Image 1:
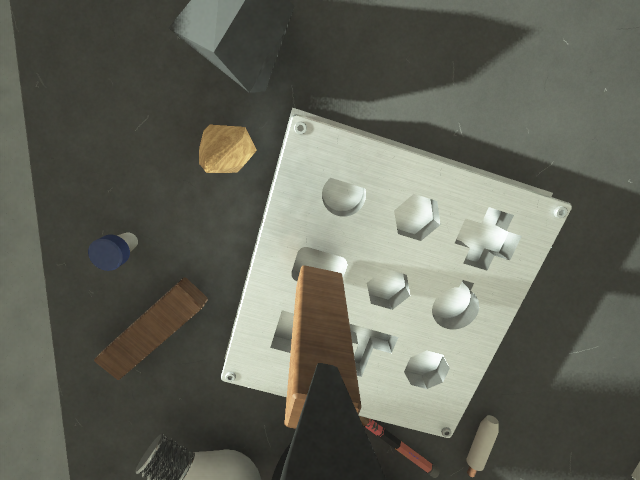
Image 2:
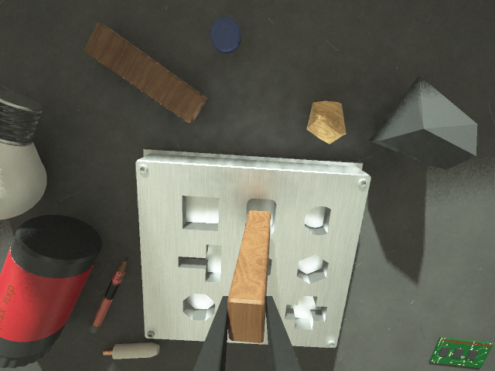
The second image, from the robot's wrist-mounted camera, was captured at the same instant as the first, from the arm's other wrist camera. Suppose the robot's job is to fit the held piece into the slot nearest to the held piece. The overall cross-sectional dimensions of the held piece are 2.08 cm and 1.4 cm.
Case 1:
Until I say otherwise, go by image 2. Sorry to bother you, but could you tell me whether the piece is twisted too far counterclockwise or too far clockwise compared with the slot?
Counterclockwise
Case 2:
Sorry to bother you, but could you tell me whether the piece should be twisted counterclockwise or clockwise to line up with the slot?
Clockwise
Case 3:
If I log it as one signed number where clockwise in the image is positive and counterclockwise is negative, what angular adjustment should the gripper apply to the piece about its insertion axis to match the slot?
4°
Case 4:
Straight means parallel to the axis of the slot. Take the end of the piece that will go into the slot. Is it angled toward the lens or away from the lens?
Toward the lens
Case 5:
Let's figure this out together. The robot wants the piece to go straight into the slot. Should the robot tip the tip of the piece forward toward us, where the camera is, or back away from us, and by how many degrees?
Back away from us, 2 degrees.
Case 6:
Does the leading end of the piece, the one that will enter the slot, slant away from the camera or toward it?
toward
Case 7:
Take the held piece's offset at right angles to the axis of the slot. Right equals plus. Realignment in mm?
1.2 mm
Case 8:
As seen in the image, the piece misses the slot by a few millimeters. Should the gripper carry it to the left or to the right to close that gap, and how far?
To the right, 1.2 mm
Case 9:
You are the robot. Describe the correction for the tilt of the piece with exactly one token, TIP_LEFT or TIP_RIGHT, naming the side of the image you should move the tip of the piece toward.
TIP_LEFT
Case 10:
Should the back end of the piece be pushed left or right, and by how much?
Right, 6°
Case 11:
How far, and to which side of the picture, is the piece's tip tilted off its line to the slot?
6° to the right
